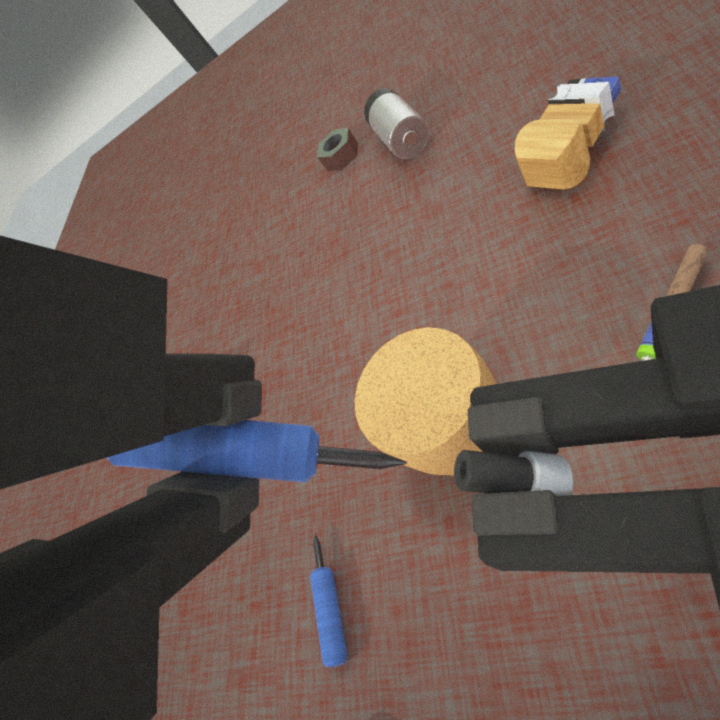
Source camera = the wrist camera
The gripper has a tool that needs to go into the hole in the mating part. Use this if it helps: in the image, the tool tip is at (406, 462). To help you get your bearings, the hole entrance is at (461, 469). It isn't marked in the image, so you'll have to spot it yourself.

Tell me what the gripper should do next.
Tilt the tool's tail end 8° toward the viewer, pivoting on its tip. Move the tool 3.3 mm toward the viewer. Then guide it straight in.
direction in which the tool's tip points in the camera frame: [0.99, 0.10, 0.05]
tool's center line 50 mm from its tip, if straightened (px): (174, 435)
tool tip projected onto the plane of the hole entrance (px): (455, 468)
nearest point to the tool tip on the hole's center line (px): (411, 463)
